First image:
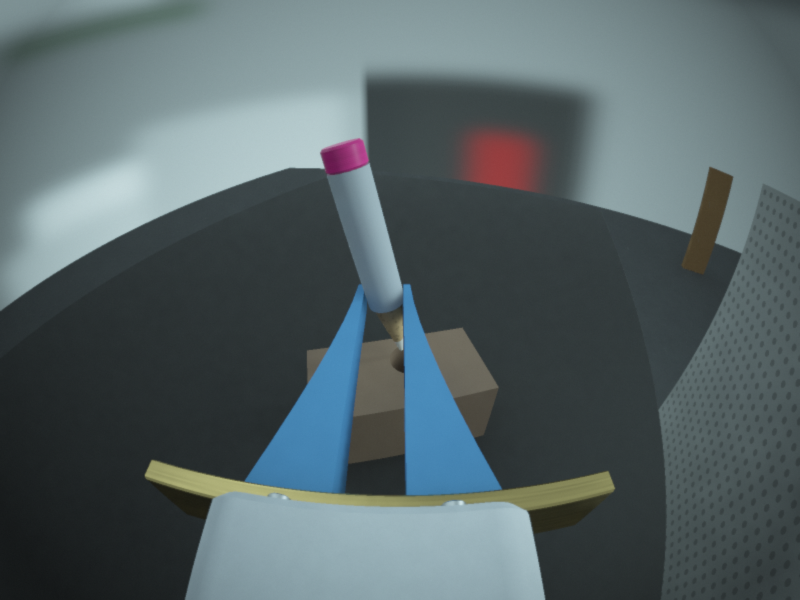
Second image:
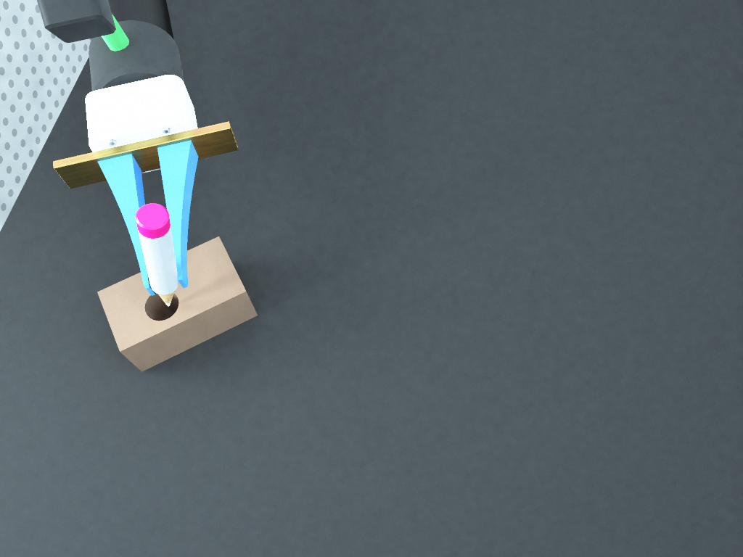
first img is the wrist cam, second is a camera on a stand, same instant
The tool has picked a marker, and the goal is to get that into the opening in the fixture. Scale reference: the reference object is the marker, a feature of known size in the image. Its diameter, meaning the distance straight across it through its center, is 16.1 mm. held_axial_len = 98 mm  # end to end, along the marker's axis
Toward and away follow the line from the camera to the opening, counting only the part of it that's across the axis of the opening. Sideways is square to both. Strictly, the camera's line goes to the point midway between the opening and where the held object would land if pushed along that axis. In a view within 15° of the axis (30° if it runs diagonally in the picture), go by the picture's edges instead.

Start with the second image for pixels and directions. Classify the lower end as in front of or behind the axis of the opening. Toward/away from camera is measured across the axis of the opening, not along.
In front
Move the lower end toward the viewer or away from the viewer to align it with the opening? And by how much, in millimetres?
Away, 4.9 mm
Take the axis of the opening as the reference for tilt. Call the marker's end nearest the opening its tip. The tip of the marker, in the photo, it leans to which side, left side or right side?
left
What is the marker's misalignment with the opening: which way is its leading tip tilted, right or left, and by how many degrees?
Left, 12 degrees
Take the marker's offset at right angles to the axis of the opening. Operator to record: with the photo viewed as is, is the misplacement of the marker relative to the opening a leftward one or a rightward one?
Rightward
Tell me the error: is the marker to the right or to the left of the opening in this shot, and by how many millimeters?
To the right, 3.2 millimeters
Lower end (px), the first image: (401, 349)
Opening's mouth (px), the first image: (411, 358)
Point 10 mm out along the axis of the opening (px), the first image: (412, 343)
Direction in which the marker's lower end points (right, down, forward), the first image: [0.22, 0.81, 0.54]
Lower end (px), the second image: (168, 305)
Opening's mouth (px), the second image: (161, 305)
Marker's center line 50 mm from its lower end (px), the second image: (161, 264)
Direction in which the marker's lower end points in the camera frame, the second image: [-0.18, 0.49, 0.85]
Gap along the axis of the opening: 3.4 mm
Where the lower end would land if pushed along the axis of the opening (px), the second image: (170, 307)
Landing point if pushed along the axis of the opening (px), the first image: (401, 354)
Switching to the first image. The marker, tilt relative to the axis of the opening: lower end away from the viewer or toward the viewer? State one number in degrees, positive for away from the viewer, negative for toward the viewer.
1
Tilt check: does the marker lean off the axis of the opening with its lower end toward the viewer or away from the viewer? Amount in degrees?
Away, 1 degree
